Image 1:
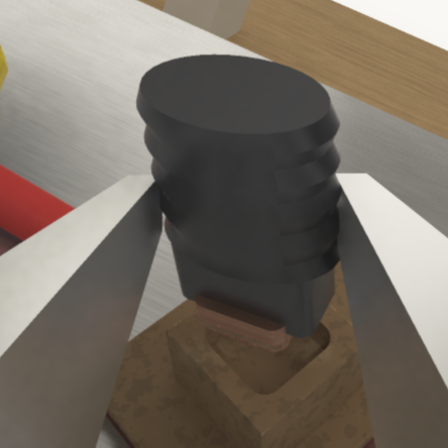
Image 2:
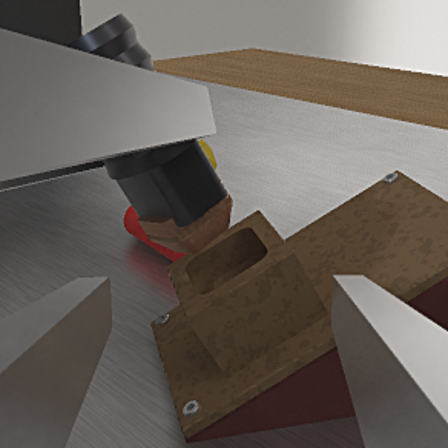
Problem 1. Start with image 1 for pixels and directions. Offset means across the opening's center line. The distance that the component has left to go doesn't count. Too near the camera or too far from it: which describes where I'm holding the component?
Too near the camera.

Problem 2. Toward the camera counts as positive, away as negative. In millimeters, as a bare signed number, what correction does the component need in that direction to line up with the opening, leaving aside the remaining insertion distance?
-2

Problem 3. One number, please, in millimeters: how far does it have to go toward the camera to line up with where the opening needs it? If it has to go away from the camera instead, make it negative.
-2 mm

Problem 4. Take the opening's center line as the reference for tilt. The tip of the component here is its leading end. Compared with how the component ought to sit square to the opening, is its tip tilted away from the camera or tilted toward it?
Toward it

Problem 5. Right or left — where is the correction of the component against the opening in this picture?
Right

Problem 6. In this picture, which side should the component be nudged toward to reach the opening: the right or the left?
It should be nudged toward the right.

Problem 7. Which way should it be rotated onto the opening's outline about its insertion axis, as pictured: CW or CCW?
CW

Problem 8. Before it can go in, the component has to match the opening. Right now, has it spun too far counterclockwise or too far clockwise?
counterclockwise

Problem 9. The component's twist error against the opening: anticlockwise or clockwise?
The twist error is anticlockwise.

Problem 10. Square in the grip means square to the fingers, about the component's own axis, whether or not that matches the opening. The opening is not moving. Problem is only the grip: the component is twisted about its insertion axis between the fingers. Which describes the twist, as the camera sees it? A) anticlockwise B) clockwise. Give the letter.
B

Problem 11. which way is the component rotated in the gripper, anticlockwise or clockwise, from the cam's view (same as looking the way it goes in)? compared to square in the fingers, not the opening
clockwise

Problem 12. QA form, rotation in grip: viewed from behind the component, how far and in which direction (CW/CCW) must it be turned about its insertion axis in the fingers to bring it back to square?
26° CCW

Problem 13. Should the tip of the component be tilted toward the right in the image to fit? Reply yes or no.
no

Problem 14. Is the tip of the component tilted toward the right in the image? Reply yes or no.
yes
